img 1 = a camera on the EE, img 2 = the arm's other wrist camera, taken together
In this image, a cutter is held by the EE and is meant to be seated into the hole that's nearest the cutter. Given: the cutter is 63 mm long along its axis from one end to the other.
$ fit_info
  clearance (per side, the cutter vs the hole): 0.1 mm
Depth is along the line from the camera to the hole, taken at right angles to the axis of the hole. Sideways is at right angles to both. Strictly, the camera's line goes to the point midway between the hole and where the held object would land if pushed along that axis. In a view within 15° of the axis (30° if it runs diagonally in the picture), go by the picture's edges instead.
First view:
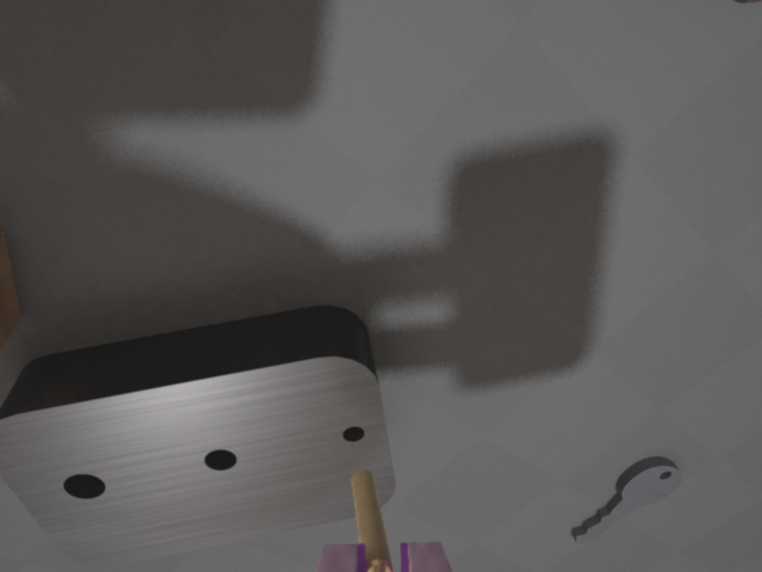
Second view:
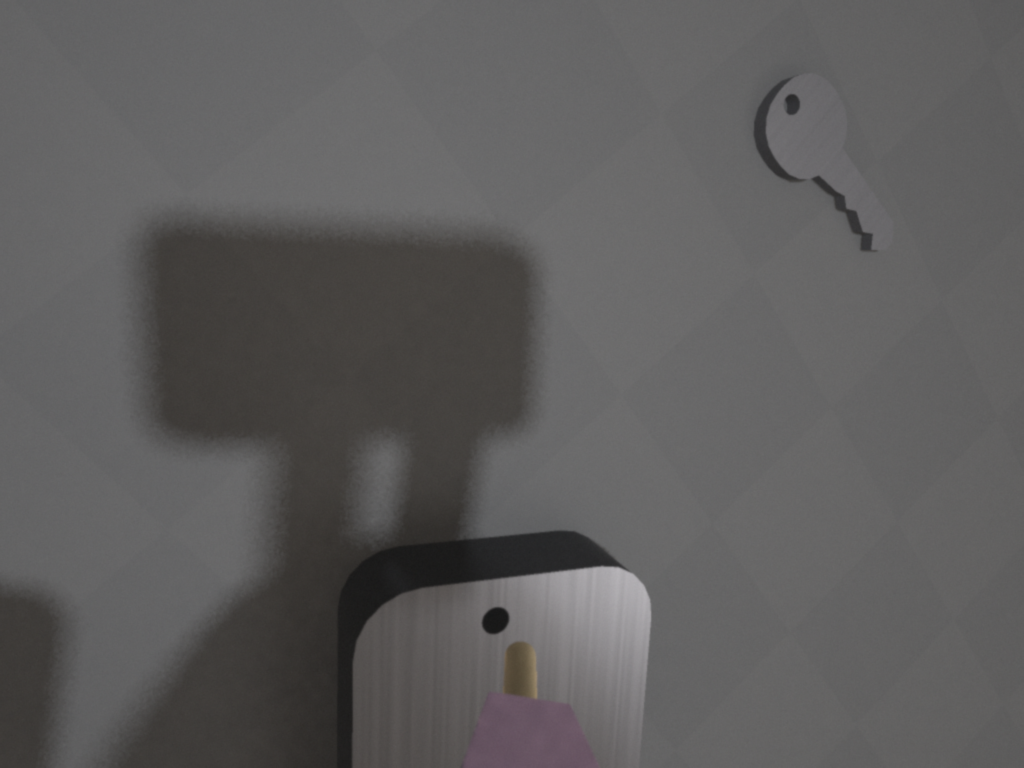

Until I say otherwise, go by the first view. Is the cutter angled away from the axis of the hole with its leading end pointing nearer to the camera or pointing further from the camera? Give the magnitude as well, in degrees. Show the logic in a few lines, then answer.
If it were straight, the cutter would be seen about 53° from end-on
It's seen about 31° from end-on
Its back end leans 53 - 31 = 22° nearer to the camera, so its leading end points further from the camera
Answer: further, 22°

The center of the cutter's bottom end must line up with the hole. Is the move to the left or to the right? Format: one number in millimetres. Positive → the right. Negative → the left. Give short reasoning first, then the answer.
Leading end at [362, 478], hole at [353, 434]
Gap along the axis ≈ 12.5 mm
Pushed straight in, it lands at [356, 432]
Its miss has a component of 3.1 px to the right
Scale that way ≈ 4.44 px/mm
Offset = 3.1 / 4.44 = 0.7 mm
Answer: -0.7

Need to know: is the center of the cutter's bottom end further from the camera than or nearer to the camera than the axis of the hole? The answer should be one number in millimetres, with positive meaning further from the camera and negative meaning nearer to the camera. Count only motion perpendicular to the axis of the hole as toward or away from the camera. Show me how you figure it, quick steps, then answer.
The first view: leading end at [362, 478], hole at [353, 434]
The second view: leading end at [520, 654], hole at [495, 620]
Let g be the gap along the axis, d the offset away from the first view's camera, and s the offset to the right in the first view
s ≈ 0.7 mm
In the first view it looks 9.1 mm out along the axis: 0.75 g + 0.66 d = 9.1
In the second view it looks 0.1 mm across the axis (right is positive): 0.8 d + 0.61 s = 0.1
Solving: g = 12.5 mm, d = -0.4 mm
Answer: -0.4
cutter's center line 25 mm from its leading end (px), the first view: [376, 560]
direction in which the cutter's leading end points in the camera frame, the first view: [-0.12, -0.20, 0.97]
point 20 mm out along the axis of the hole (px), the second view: [540, 684]
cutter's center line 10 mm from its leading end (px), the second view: [519, 689]
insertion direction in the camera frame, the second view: [-0.35, -0.18, 0.92]
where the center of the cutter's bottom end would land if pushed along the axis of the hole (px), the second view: [493, 617]

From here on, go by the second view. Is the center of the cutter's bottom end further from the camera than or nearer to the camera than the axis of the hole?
nearer

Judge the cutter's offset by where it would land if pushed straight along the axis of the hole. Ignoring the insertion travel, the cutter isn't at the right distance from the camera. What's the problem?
It's too close to the camera.
